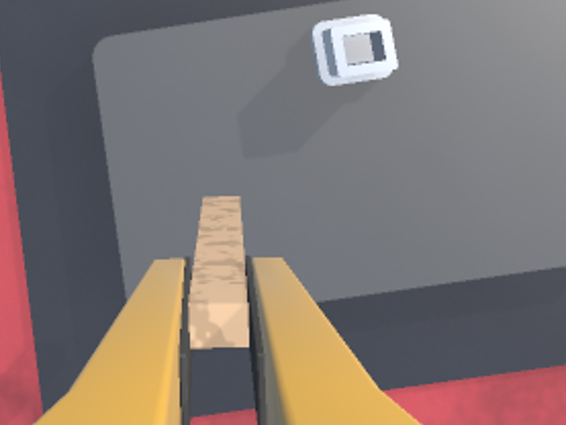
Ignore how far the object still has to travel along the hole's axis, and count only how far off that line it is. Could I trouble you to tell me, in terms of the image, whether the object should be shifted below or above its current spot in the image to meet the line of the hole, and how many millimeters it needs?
Above, 31.9 mm
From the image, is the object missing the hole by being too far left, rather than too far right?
Yes
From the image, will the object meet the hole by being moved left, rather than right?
No
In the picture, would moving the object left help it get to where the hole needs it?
No
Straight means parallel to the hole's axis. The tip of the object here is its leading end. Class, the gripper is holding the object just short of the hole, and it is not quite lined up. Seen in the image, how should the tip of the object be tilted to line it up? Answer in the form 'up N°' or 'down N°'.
down 2°
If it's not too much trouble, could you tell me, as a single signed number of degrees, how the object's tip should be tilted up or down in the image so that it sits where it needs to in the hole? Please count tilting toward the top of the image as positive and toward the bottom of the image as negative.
-2°
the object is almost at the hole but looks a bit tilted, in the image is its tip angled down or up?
its tip is angled up.
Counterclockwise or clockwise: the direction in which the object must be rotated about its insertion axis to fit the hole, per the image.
counterclockwise
